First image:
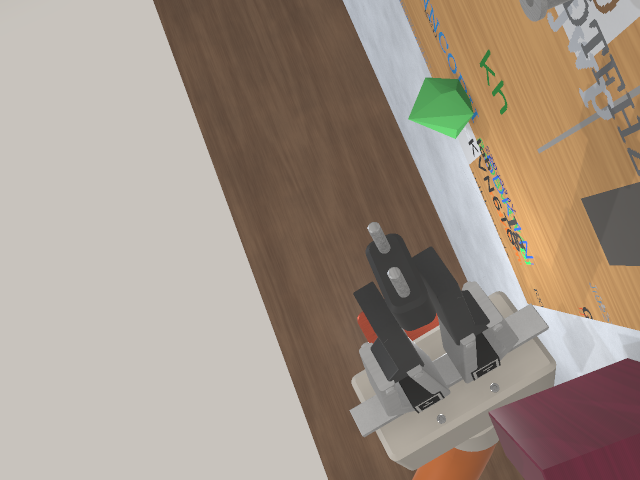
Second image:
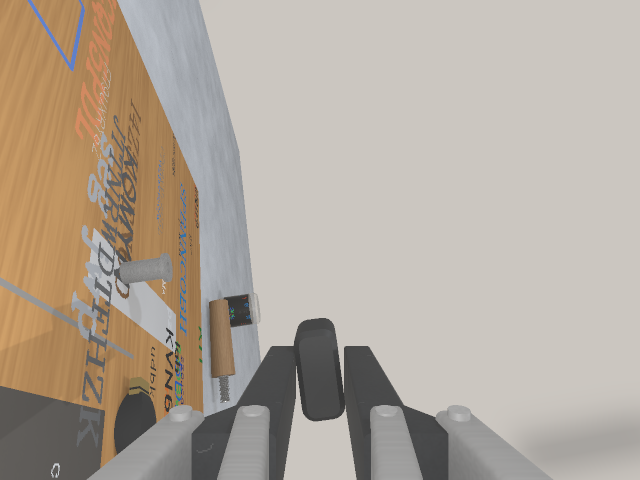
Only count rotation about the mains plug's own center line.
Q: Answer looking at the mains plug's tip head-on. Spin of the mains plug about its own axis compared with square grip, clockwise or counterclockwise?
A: clockwise
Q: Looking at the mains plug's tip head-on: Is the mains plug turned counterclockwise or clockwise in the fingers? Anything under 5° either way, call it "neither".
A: clockwise
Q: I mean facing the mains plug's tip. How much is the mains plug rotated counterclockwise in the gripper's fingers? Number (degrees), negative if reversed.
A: -7
